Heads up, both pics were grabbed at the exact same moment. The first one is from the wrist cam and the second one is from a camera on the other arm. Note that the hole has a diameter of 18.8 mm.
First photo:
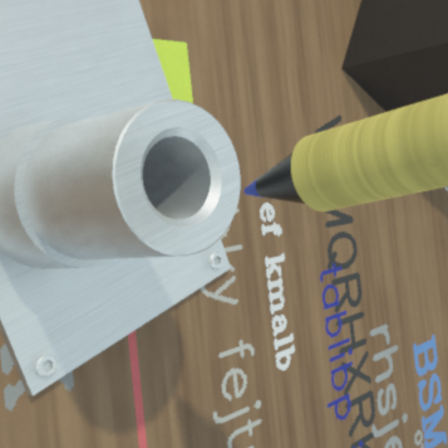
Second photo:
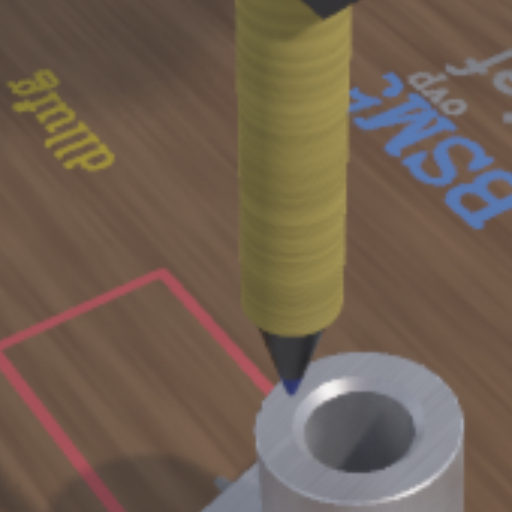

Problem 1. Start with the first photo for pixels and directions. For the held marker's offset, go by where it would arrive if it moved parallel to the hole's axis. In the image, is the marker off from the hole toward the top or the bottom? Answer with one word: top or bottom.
bottom
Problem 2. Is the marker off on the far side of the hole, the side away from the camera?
Yes
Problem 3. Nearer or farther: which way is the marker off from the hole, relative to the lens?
Farther
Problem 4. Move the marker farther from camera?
No
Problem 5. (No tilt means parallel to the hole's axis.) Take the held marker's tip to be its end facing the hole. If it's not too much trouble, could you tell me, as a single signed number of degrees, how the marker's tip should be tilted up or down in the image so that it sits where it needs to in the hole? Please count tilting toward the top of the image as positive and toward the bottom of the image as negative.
+5°
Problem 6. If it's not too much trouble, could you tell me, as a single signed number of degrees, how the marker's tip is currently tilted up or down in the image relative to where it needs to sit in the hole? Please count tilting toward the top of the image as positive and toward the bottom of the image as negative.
-5°
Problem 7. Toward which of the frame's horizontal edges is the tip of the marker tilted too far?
Toward the bottom edge
